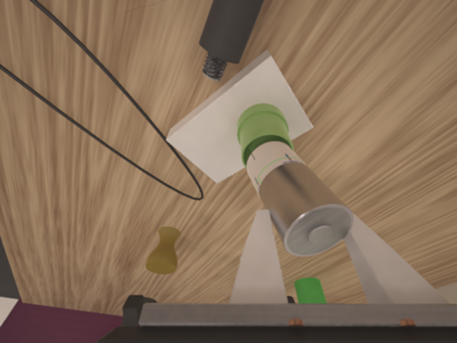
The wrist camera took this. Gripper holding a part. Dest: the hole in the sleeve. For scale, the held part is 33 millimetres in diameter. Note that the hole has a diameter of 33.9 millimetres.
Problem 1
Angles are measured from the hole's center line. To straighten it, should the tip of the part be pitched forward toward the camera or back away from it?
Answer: The tip should be pitched forward toward the camera.
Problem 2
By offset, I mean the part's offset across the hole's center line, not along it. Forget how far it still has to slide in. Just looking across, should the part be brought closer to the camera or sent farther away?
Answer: closer
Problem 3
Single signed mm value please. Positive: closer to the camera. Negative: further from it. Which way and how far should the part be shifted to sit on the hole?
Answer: 2
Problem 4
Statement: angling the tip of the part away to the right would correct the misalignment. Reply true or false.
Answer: true
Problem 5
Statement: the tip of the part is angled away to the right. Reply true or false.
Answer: false
